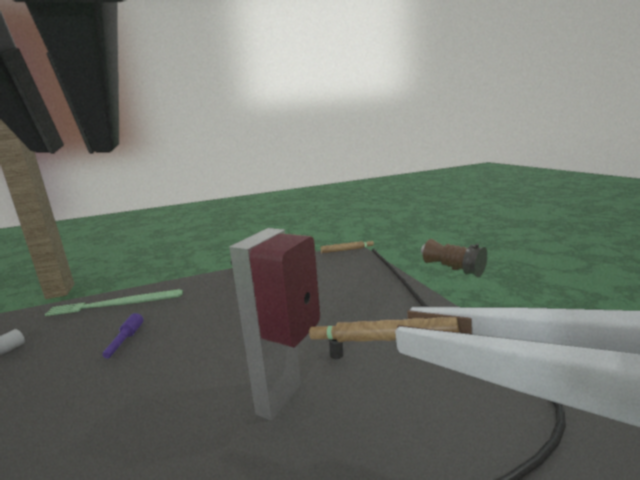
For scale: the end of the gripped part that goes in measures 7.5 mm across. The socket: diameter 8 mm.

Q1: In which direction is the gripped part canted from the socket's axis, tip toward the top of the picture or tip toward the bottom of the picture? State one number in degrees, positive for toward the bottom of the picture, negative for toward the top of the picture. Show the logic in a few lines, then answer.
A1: Tip at (311, 333)
50 mm back along its center line: (392, 330)
If it were straight, that would be at (390, 352)
The difference has a component of 22.2 px toward the top of the picture
At about 1.85 px/mm, that's 22.2 / 1.85 = 12.0 mm
Its back end leans asin(12.0 / 50) = 14° that way, so its tip points toward the bottom of the picture
Answer: +14

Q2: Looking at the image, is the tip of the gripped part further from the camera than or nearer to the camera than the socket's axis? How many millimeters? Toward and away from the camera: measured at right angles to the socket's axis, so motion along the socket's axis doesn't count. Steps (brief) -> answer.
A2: Tip at (311, 333), socket at (307, 298)
Gap along the axis ≈ 13.5 mm
Pushed straight in, it lands at (293, 328)
Its miss has a component of 7.0 px nearer to the camera
Scale that way ≈ 0.75 px/mm
Offset = 7.0 / 0.75 = 9.3 mm
Answer: Nearer, 9.3 mm

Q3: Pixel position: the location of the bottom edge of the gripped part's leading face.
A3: (311, 339)

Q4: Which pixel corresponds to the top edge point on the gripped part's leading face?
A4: (311, 327)

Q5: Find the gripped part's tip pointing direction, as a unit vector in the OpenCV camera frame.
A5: [-0.92, 0.14, 0.38]
